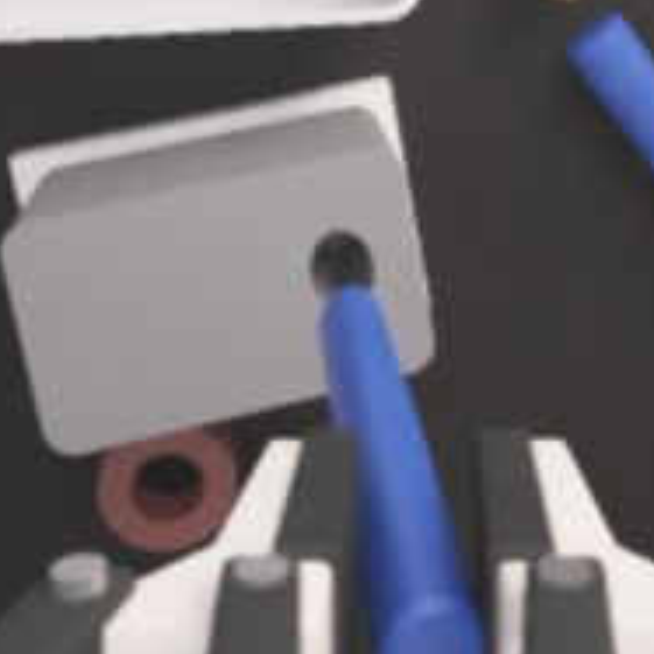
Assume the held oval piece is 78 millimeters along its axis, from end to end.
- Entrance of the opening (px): [342, 270]
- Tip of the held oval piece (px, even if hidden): [351, 328]
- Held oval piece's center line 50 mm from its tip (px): [394, 504]
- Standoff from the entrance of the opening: 34.4 mm
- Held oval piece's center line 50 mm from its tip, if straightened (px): [392, 504]
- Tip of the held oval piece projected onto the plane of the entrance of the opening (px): [333, 253]
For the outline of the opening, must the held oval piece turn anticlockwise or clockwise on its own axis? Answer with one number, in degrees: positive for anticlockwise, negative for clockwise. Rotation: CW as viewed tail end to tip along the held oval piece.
11
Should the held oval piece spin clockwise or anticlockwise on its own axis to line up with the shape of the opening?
Anticlockwise
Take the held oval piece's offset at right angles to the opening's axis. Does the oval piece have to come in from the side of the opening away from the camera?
No
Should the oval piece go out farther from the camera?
Yes
